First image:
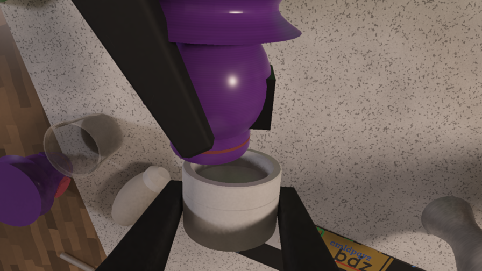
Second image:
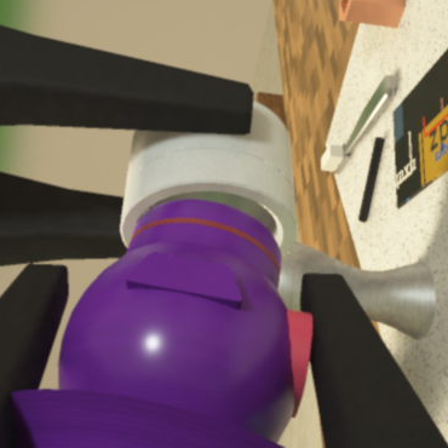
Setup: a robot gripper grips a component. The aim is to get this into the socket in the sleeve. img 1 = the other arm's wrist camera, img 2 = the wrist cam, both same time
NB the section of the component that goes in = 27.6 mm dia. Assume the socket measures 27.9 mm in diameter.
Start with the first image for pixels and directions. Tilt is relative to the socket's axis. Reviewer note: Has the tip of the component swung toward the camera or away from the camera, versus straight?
The tip has swung 10° away from the camera.

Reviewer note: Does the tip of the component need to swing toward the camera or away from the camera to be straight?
The tip needs to swing 10° toward the camera.

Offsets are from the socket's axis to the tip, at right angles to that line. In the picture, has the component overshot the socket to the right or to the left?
It has overshot to the left.
